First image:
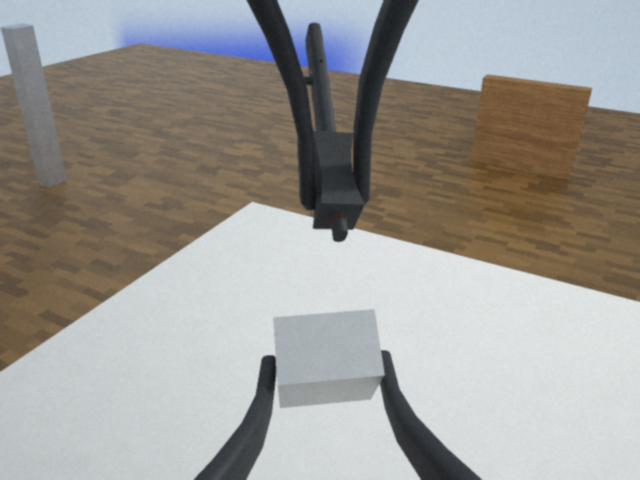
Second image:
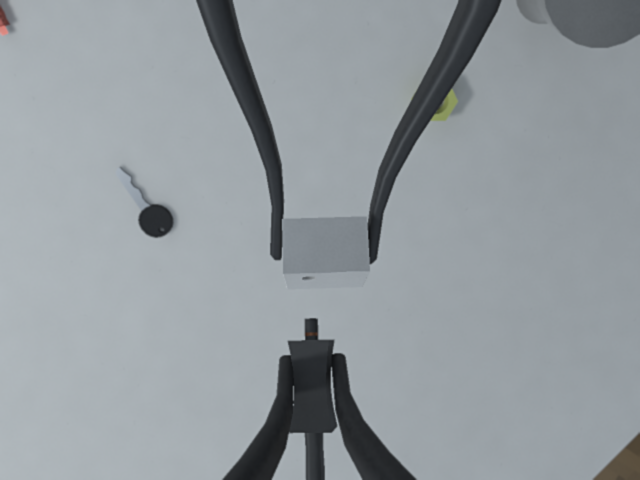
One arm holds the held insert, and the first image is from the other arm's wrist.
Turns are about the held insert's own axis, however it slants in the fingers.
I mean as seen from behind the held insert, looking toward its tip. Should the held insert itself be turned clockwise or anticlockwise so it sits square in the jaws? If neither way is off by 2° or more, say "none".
clockwise
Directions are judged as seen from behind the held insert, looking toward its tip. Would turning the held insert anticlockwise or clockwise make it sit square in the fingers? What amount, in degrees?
9.5° clockwise
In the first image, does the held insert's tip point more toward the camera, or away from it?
toward
